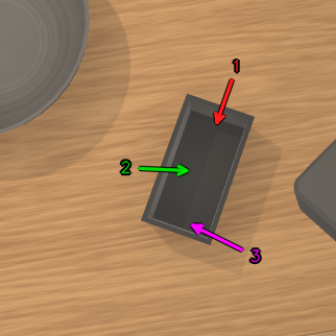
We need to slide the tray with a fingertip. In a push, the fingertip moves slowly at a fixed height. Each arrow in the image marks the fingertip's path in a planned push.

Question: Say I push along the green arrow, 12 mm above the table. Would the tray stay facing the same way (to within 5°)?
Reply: Yes
